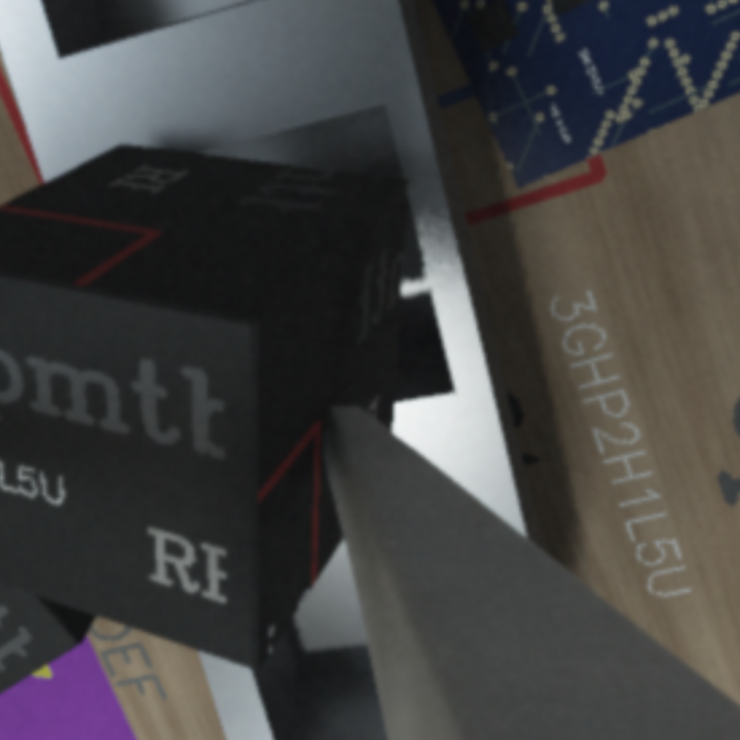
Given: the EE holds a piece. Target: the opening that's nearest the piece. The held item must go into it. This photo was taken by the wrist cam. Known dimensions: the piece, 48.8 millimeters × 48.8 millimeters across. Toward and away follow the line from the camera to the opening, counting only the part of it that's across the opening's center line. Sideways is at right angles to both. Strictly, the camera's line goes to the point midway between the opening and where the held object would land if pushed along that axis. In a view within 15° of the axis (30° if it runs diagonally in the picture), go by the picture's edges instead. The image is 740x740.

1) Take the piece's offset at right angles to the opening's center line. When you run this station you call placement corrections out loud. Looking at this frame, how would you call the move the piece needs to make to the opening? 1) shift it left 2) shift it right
2
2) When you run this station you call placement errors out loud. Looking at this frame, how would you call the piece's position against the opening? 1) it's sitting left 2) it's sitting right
1
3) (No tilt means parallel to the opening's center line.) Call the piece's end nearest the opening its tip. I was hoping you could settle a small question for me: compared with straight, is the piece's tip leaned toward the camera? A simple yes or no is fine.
Yes
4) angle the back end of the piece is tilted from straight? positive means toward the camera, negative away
-11°
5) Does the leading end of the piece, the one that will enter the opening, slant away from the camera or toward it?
toward
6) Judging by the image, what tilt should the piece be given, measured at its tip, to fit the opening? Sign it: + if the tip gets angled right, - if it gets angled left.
-11°
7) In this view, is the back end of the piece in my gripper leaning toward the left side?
Yes
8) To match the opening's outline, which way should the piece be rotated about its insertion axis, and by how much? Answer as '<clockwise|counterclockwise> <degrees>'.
counterclockwise 17
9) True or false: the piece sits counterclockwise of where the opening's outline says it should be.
False.
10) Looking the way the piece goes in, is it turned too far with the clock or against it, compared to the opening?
With it
